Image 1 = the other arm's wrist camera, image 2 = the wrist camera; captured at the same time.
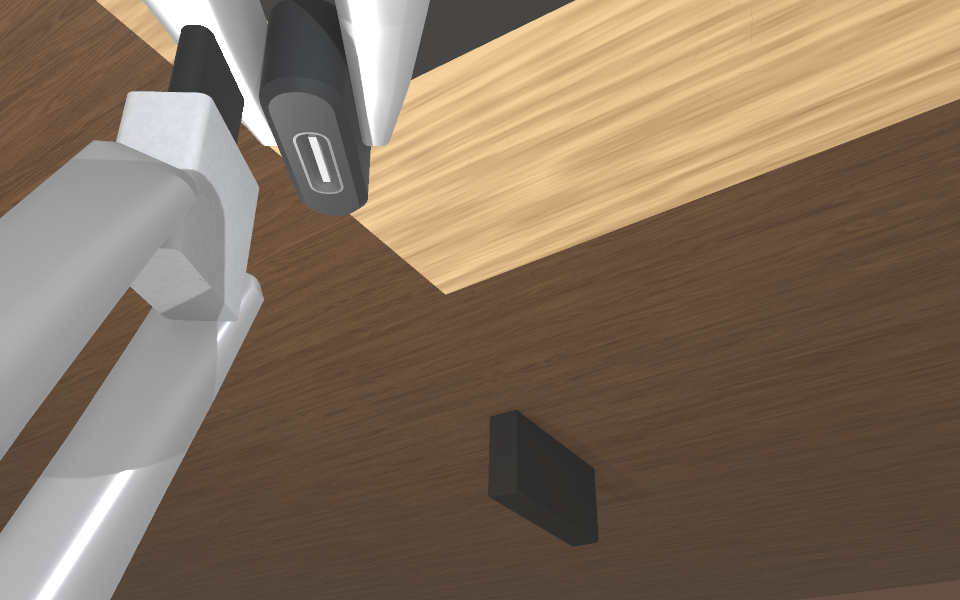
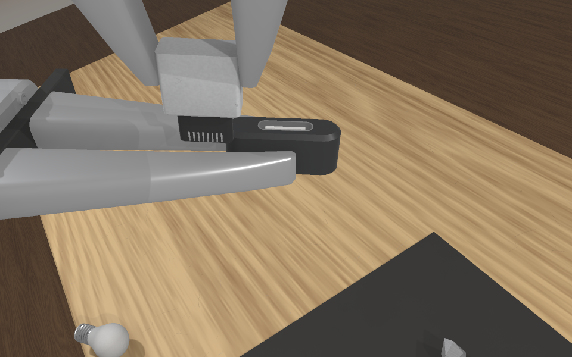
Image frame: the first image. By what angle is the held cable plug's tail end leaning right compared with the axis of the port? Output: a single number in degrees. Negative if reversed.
-2

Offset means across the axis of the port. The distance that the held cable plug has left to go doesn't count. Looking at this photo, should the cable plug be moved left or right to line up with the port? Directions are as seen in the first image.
It should be moved right.

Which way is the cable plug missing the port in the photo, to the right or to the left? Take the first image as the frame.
It's missing it to the left.

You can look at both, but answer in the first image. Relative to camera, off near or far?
Near

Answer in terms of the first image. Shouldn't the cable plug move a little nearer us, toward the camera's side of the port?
No

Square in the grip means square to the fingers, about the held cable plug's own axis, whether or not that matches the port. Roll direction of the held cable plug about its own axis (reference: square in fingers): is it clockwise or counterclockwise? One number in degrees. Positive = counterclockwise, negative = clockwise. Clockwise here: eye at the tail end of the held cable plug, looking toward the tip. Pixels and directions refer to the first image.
0
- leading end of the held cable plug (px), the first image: [215, 66]
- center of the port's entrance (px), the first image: [319, 164]
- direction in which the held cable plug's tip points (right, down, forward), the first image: [0.04, -0.93, 0.37]
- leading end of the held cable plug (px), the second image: [207, 138]
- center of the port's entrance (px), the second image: [285, 125]
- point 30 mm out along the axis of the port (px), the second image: [287, 42]
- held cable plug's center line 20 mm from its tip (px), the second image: [202, 84]
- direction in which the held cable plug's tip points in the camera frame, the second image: [-0.04, 0.75, 0.67]
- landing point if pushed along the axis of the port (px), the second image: [207, 139]
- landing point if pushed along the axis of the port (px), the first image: [215, 64]
